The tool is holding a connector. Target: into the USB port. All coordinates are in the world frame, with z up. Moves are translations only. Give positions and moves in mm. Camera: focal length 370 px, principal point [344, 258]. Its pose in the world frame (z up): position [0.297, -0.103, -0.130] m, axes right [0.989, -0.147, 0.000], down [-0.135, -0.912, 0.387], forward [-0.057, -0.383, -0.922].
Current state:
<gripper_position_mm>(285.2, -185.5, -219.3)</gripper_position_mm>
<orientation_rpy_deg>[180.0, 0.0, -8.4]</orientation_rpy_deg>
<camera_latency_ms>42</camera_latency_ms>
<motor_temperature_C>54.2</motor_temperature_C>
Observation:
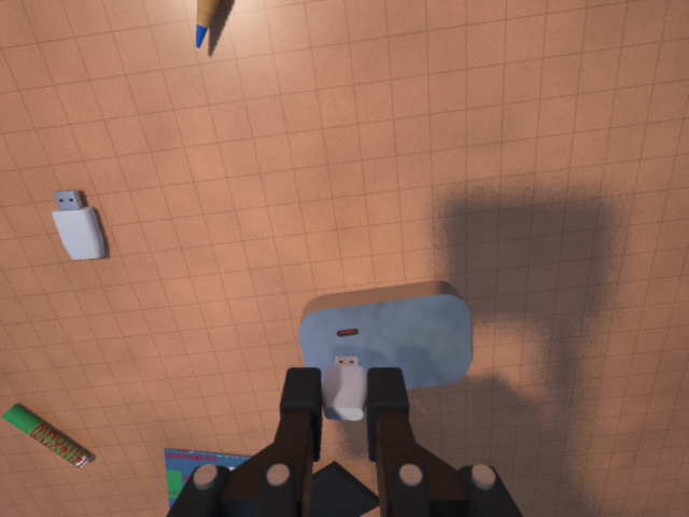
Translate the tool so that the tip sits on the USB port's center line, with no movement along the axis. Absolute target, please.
(285.8, -184.9, -219.3)

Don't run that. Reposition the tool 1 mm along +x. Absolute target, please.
(286.2, -185.5, -219.3)

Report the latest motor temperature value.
54.2 C
